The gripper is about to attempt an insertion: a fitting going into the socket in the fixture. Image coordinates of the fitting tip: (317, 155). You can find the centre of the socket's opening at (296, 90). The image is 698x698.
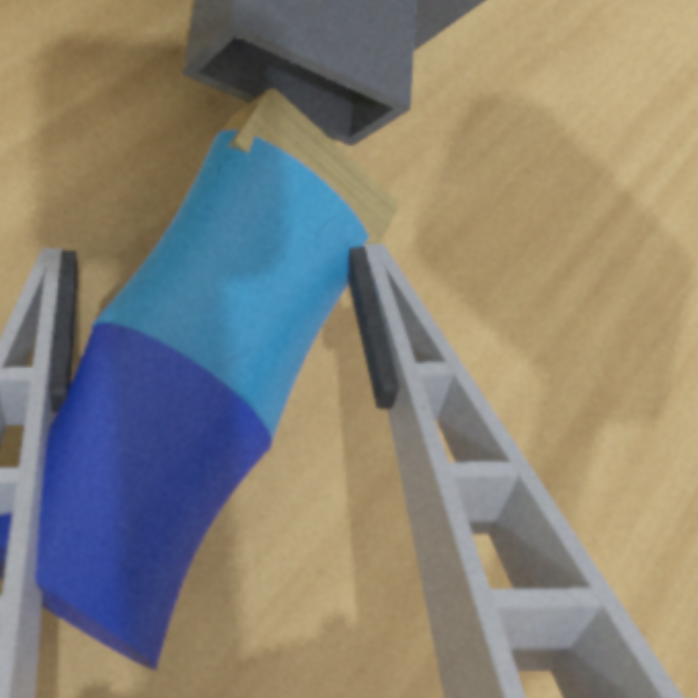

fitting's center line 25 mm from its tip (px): (244, 281)
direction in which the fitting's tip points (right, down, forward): [0.49, -0.77, 0.42]
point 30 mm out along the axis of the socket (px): (275, 278)
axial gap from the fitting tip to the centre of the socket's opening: 5.8 mm
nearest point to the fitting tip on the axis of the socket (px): (292, 124)
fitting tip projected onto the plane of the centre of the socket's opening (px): (321, 123)
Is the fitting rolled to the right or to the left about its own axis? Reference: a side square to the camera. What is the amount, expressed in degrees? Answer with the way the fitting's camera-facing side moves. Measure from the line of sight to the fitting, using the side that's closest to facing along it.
right, 20 degrees
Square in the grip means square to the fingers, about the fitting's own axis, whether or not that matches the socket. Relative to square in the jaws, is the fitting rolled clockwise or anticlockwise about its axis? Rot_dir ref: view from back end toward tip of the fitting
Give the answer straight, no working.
clockwise
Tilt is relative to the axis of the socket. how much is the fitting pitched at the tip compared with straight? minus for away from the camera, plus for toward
-9°
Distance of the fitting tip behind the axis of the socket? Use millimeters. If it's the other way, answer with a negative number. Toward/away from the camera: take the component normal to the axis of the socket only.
+8.2
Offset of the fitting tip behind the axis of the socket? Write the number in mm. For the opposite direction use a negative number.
+8.2
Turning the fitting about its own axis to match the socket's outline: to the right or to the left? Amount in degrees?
left, 1 degree
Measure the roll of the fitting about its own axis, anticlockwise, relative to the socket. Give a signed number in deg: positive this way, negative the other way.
-1
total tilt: 22 degrees
